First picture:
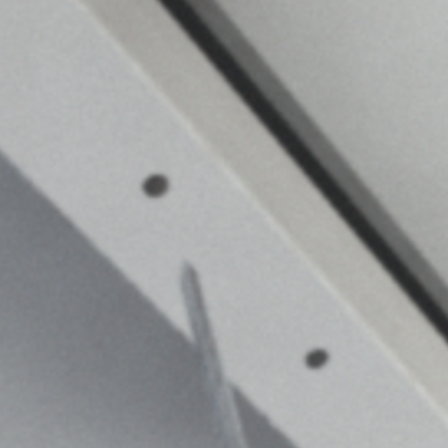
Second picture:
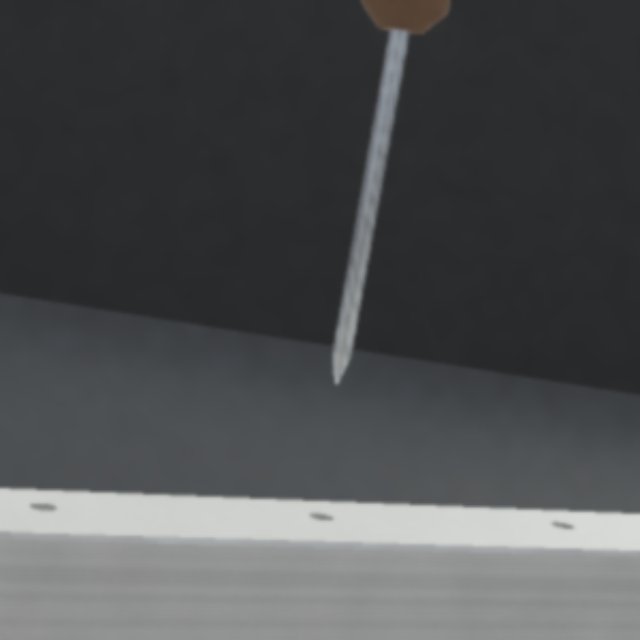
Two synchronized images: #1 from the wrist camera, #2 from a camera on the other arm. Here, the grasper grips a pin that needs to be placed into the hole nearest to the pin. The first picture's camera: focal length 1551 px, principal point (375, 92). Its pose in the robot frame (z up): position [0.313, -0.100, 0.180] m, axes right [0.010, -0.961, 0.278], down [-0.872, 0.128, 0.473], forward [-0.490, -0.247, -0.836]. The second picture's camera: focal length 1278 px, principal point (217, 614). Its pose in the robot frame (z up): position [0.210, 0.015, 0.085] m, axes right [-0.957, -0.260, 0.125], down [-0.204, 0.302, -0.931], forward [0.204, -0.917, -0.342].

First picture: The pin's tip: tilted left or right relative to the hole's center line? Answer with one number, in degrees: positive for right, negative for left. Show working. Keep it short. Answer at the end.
Tip at (185, 260)
20 mm back along its center line: (222, 405)
If it were straight, that would be at (228, 399)
The difference has a component of 7.7 px left
At about 12.52 px/mm, that's 7.7 / 12.52 = 0.6 mm
Its tail end leans asin(0.6 / 20) = 2° that way, so its tip points right
Final answer: 2

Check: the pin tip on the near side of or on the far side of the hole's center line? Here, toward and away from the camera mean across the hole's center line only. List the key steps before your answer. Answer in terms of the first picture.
The first picture: tip at (185, 260), hole at (155, 186)
The second picture: tip at (336, 383), hole at (321, 516)
Let g be the gap along the axis, d the offset away from the first picture's camera, and s the offset to the right in the first picture
s ≈ 0.6 mm
In the first picture it looks 7.2 mm out along the axis: 0.55 g + 0.84 d = 7.2
In the second picture it looks 13.8 mm out along the axis: 0.97 g + 0.01 d + 0.26 s = 13.8
Solving: g = 14.1 mm, d = -0.6 mm
Final answer: near side
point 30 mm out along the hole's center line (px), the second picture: (367, 227)
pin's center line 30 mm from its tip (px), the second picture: (392, 73)
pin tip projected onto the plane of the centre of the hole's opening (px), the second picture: (315, 514)
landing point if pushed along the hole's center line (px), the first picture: (160, 179)
